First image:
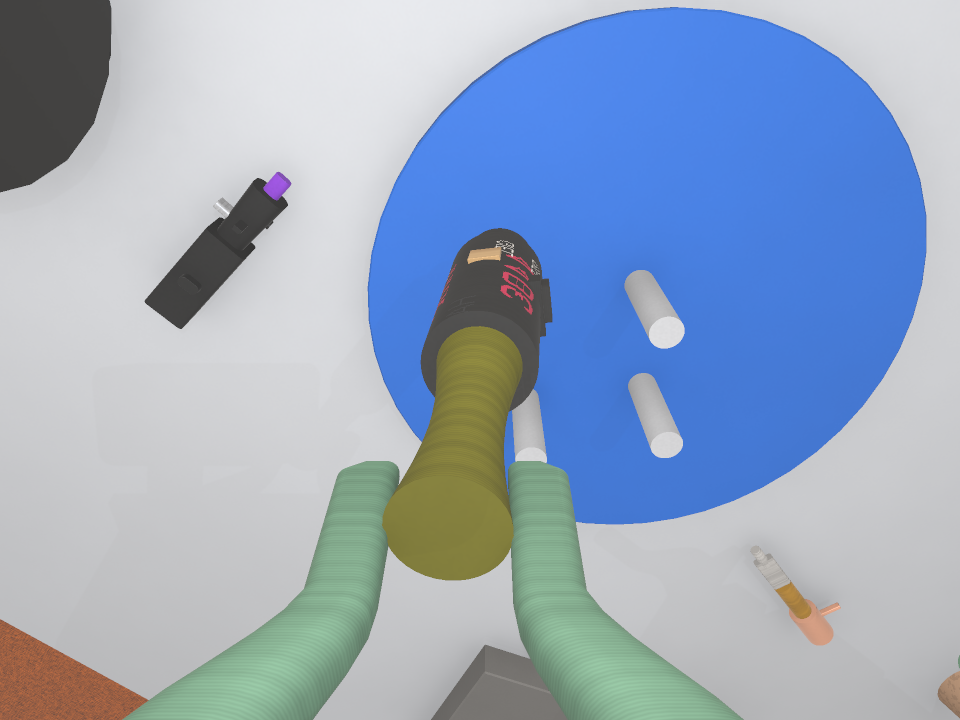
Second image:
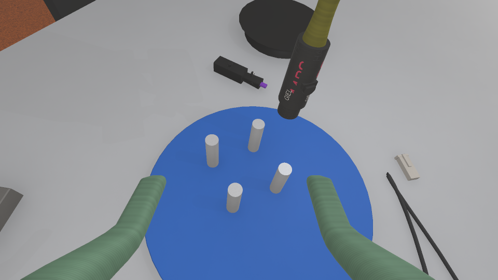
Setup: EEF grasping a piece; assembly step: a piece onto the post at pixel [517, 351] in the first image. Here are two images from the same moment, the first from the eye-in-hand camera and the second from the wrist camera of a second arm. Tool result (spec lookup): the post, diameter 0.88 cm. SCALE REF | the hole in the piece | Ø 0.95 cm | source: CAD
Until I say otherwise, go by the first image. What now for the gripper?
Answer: Tilt the piece's back end 4° right and 4° to the far side, pivoting on its leading end. Move the piece 0.0025 m right and 0.0244 m to the far side. Then slide it straight on.
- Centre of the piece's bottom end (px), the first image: (499, 261)
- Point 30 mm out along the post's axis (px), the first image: (523, 416)
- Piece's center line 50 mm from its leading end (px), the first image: (482, 347)
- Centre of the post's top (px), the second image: (258, 123)
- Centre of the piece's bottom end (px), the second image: (287, 111)
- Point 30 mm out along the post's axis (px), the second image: (265, 94)
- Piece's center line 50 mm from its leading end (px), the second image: (310, 51)
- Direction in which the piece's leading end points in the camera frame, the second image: [-0.13, 0.60, 0.79]
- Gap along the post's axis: 0.0009 m
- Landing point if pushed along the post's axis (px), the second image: (287, 112)
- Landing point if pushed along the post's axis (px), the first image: (499, 259)
